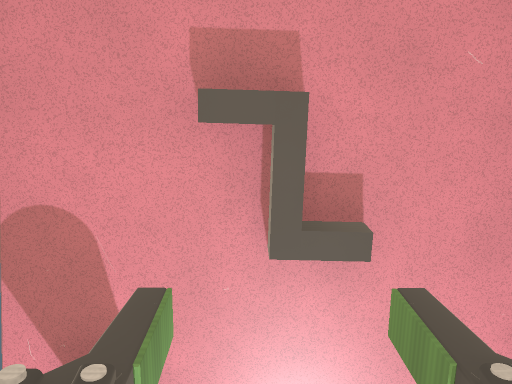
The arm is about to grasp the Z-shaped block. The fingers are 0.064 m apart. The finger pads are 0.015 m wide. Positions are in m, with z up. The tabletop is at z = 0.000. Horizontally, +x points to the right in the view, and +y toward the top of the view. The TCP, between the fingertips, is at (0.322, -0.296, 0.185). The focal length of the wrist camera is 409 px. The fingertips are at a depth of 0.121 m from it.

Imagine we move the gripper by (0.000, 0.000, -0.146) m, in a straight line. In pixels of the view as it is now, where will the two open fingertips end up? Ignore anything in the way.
(214, 199) and (313, 200)

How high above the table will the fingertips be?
0.039 m

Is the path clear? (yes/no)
yes
